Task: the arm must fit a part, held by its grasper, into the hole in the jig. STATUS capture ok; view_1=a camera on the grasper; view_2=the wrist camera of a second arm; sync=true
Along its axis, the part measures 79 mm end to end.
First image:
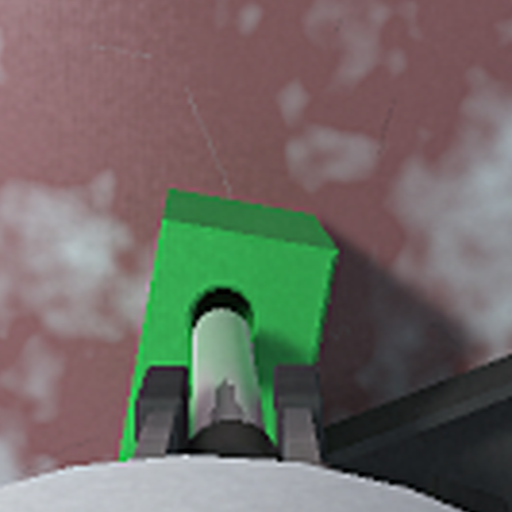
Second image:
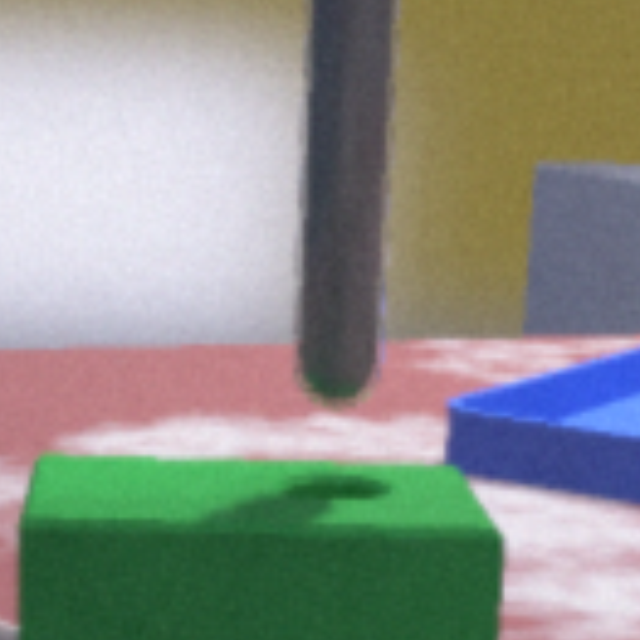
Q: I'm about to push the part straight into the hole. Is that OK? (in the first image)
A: Yes. It's lined up and straight, so push it straight in.
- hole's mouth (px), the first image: (222, 320)
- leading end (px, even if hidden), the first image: (221, 331)
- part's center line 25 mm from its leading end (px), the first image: (223, 369)
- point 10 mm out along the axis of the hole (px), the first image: (224, 333)
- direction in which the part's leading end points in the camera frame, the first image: [-0.04, -0.12, 0.99]
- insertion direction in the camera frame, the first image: [-0.05, -0.12, 0.99]
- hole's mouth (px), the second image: (333, 486)
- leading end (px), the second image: (335, 407)
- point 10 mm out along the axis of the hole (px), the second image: (338, 389)
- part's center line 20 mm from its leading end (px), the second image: (343, 206)
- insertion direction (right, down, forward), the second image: [-0.05, 0.96, 0.27]
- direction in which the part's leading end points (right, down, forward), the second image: [-0.05, 0.96, 0.26]
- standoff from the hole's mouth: 8 mm
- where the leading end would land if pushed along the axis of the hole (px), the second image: (331, 485)
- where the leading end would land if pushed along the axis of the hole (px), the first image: (220, 320)
